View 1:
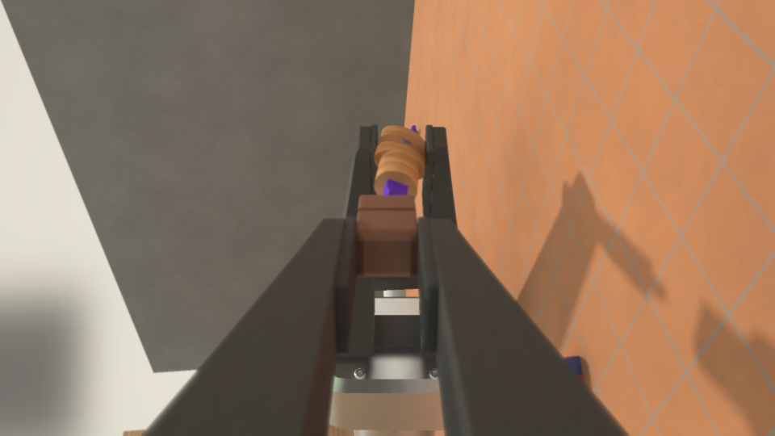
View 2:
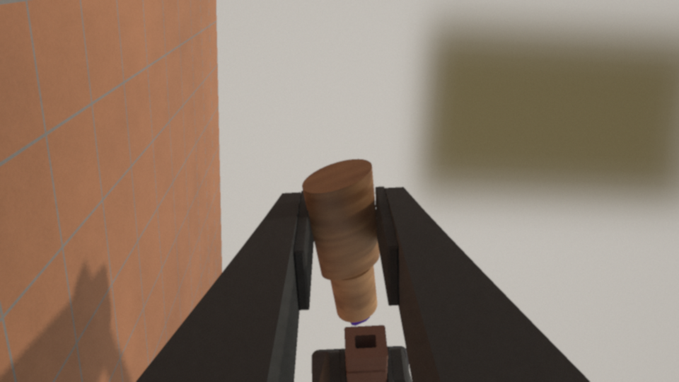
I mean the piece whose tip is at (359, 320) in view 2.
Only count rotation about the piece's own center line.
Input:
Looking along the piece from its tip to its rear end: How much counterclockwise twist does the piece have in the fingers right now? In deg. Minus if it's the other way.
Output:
-20.6
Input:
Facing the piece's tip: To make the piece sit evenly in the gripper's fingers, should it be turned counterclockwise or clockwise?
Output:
Counterclockwise
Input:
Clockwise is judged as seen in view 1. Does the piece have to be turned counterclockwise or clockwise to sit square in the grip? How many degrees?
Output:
20.6° counterclockwise
